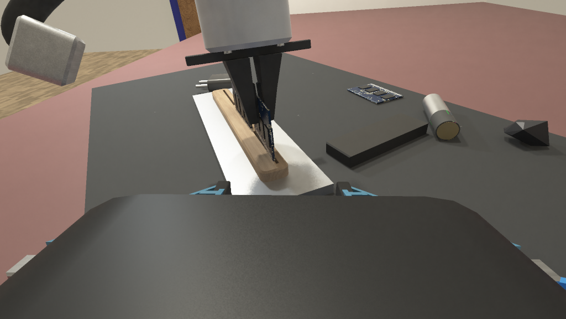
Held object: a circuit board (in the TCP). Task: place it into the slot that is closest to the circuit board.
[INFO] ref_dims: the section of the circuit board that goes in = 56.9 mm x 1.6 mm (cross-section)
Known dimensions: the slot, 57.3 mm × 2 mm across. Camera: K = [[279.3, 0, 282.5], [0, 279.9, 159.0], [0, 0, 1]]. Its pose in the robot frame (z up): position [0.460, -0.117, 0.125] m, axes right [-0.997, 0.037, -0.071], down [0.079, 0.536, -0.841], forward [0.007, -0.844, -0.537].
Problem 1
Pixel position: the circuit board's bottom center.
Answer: x=263, y=143
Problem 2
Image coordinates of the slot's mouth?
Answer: x=264, y=145
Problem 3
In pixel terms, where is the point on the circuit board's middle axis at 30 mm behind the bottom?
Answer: x=259, y=107
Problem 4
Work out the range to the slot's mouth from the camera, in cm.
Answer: 22.2 cm
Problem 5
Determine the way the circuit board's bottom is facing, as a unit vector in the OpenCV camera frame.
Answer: [0.07, 0.84, 0.54]
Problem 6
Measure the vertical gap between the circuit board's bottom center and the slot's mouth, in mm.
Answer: 1.3 mm
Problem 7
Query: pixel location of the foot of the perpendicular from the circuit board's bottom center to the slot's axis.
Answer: x=264, y=144
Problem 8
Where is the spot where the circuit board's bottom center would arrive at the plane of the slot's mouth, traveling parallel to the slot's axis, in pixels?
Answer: x=263, y=144
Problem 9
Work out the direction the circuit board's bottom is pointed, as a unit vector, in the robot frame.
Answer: [0.00, 0.00, -1.00]
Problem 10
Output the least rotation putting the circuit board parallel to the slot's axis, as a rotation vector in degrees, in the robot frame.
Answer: [0, 0, 0]
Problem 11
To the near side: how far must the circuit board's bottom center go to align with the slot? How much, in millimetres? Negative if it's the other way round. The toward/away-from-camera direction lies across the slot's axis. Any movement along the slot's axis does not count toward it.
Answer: 1.3
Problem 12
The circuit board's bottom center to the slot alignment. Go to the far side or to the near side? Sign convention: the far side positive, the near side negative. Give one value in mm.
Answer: -1.3
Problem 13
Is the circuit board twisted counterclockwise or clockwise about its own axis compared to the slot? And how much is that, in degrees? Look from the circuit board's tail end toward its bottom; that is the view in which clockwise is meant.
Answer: Clockwise, 4°
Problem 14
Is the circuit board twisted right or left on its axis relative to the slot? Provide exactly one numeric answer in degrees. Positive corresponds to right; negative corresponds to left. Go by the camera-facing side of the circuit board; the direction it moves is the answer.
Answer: -4
